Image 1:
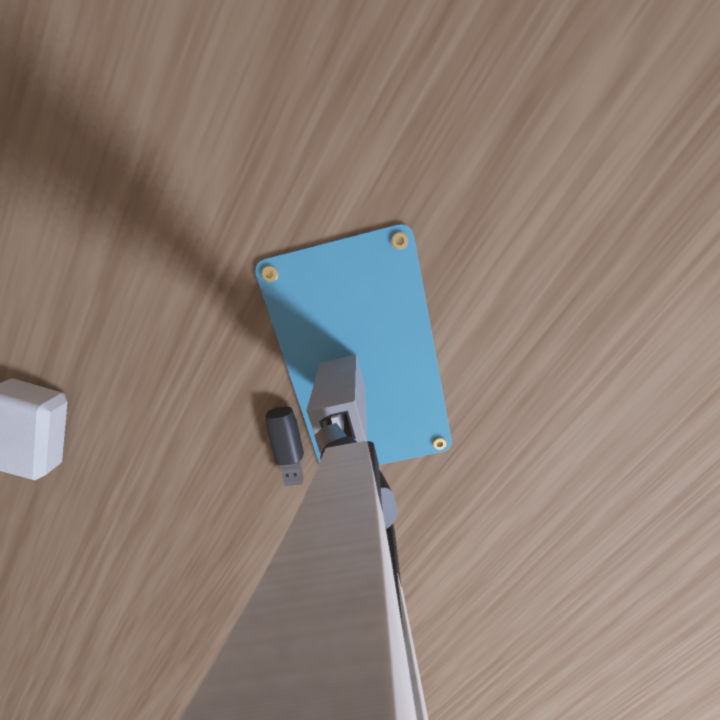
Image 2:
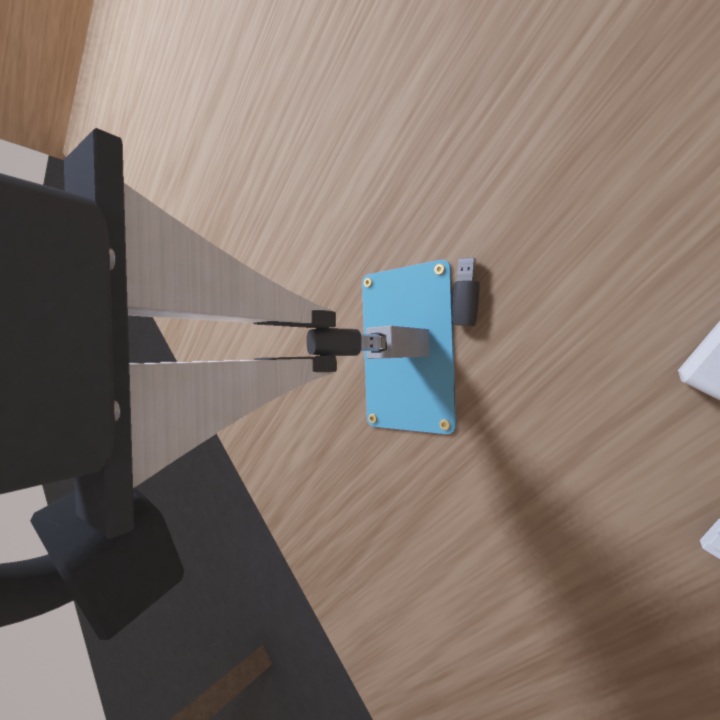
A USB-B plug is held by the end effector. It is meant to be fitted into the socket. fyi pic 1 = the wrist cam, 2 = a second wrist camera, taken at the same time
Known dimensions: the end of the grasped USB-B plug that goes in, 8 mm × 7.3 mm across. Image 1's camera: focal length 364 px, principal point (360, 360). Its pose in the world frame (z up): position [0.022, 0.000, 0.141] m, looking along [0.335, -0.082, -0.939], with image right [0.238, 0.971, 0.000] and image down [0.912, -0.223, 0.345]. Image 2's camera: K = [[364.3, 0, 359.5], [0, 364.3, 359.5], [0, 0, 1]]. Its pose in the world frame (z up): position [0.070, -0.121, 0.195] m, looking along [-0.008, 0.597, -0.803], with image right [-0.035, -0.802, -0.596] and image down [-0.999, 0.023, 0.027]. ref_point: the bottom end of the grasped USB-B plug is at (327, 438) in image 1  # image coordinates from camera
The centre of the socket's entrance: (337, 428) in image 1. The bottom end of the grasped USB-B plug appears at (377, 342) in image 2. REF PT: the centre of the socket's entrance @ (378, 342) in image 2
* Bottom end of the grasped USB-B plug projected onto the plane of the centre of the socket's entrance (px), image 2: (382, 342)
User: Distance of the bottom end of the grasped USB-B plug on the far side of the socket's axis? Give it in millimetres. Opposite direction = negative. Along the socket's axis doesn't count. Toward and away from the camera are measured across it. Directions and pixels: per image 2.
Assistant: -2
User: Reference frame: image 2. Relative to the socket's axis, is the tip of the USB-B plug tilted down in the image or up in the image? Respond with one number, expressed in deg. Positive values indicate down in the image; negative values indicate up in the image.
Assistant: 0
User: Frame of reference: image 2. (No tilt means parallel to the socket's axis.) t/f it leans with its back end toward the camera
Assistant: false
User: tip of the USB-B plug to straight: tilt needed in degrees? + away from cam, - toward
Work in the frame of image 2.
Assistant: +22°
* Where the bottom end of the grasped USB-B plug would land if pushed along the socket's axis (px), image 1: (329, 429)
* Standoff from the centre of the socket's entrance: 5 mm
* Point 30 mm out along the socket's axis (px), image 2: (340, 341)
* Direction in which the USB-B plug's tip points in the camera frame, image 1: [-0.37, -0.25, 0.90]
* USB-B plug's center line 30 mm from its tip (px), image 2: (320, 342)
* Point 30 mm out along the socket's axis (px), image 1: (329, 496)
